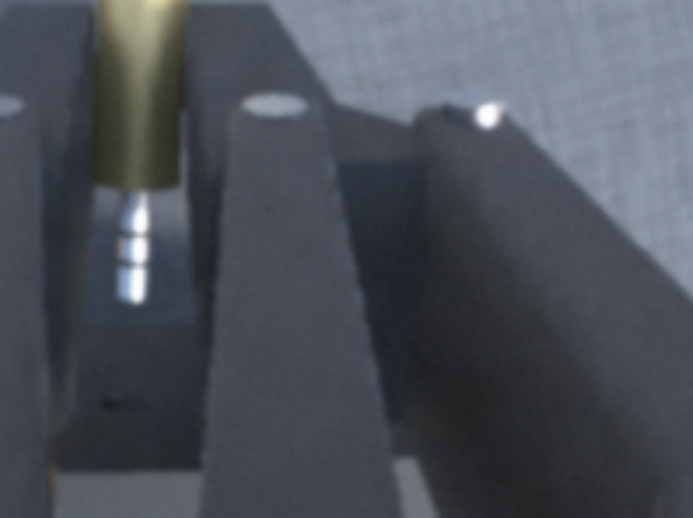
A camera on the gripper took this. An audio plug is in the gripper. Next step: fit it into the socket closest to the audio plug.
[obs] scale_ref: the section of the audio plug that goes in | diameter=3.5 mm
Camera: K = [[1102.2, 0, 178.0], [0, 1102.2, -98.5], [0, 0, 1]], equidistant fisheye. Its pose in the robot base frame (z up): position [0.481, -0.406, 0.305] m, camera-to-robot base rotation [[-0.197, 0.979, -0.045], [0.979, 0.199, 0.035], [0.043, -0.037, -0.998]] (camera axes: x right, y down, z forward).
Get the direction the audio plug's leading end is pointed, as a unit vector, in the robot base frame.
[0.99, 0.16, 0.00]
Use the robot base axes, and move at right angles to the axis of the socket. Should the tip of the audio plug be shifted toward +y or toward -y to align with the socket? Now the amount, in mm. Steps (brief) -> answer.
Move to the right ≈ -2.3 mm, along [-0.21, 0.98, -0.01]
Move away from the viewer ≈ -5.2 mm, along [0.00, -0.01, -1.00]
y: -2.3 × 0.98 + -5.2 × -0.01 = -2.2 mm
Final answer: -y, 2.2 mm
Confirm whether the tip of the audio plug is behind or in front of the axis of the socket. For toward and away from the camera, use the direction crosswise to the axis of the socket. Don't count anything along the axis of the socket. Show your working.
Leading end at [132, 298], socket at [114, 405]
Gap along the axis ≈ 11.3 mm
Pushed straight in, it lands at [133, 387]
Its miss has a component of 17.5 px away from the viewer
Scale that way ≈ 3.35 px/mm
Offset = 17.5 / 3.35 = 5.2 mm
Final answer: Behind
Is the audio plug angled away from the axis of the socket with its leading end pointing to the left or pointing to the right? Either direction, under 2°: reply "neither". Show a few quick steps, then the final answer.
Leading end at [132, 298]
30 mm back along its center line: [141, 43]
If it were straight, that would be at [128, 43]
The difference has a component of 12.9 px to the right
At about 8.93 px/mm, that's 12.9 / 8.93 = 1.4 mm
Its back end leans asin(1.4 / 30) = 3° that way, so its leading end points to the left
Final answer: Left
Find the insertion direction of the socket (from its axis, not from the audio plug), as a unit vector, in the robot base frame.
[0.98, 0.21, 0.00]
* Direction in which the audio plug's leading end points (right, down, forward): [-0.04, 1.00, -0.04]
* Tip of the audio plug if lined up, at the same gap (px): [112, 313]
